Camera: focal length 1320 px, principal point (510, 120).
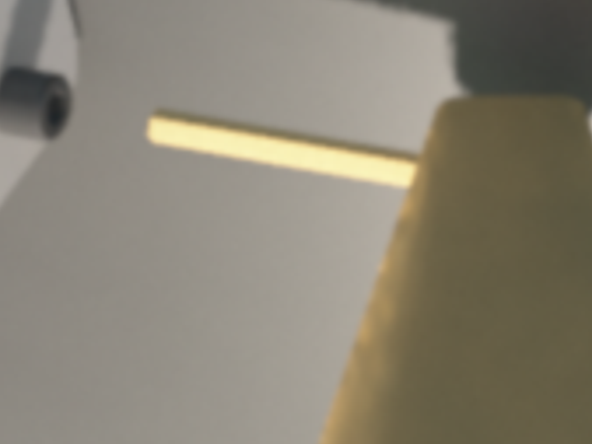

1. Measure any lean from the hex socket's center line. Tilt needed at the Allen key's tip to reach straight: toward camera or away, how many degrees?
Away, 4°
